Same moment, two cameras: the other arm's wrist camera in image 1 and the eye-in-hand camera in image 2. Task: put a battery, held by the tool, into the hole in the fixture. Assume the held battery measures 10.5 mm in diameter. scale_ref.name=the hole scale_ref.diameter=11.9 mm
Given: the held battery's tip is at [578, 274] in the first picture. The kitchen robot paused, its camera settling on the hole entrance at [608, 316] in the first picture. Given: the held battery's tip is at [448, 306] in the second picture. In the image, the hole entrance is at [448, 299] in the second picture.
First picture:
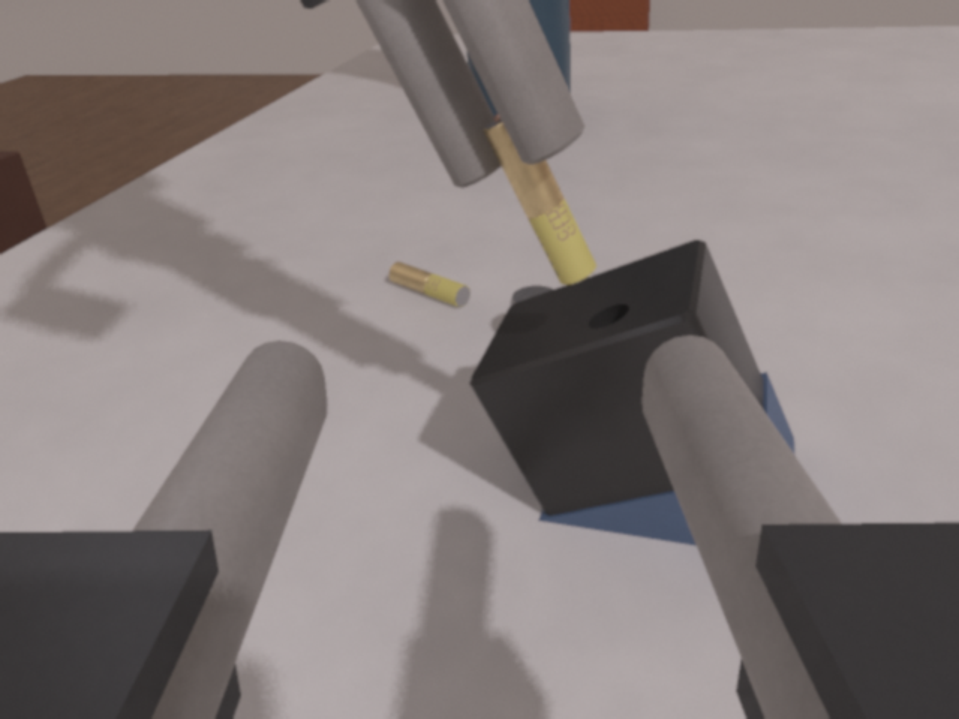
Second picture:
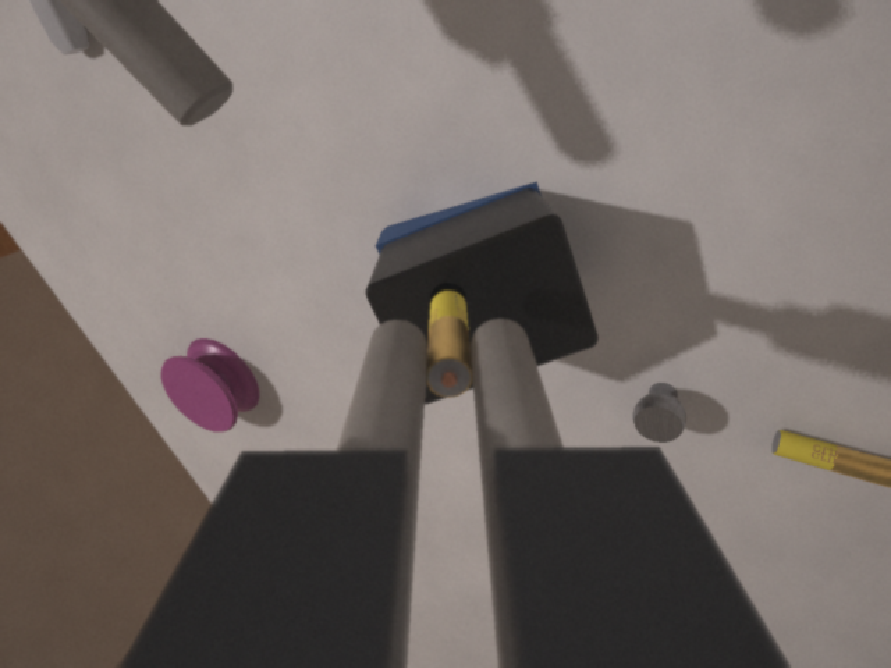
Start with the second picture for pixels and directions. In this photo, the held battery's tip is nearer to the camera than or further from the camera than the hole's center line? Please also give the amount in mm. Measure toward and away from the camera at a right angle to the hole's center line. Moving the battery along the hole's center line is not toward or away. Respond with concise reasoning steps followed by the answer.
The second picture: tip at [448, 306], hole at [448, 299]
The first picture: tip at [578, 274], hole at [608, 316]
Let g be the gap along the axis, d the offset away from the second picture's camera, and s the offset to the right in the second picture
s ≈ 0.1 mm
In the second picture it looks 2.1 mm out along the axis: 0.35 g + 0.94 d = 2.1
In the first picture it looks 13.0 mm out along the axis: 0.92 g + 0.29 d + 0.25 s = 13.0
Solving: g = 15.2 mm, d = -3.4 mm
Answer: Nearer, 3.4 mm
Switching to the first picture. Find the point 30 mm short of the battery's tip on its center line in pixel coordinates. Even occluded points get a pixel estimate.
[527, 171]
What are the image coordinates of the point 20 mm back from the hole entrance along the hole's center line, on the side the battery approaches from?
[577, 252]
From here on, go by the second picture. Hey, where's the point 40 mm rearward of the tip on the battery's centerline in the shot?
[449, 369]
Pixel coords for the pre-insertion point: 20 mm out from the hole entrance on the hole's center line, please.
[448, 324]
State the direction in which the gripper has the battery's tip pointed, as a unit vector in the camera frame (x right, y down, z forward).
[0.00, -0.41, 0.91]
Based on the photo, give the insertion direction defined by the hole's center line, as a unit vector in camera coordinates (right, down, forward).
[0.00, -0.41, 0.91]
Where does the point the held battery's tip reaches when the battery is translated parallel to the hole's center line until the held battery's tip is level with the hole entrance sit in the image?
[448, 289]
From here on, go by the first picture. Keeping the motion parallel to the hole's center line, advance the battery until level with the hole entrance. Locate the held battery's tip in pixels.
[602, 323]
